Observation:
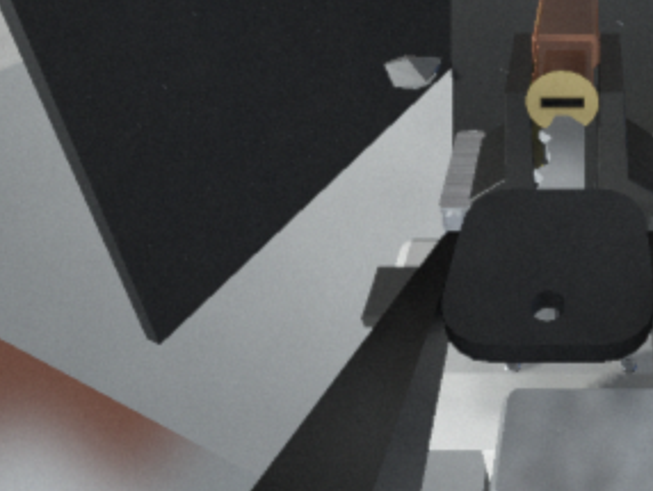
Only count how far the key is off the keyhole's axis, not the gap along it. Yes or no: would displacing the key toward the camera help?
No
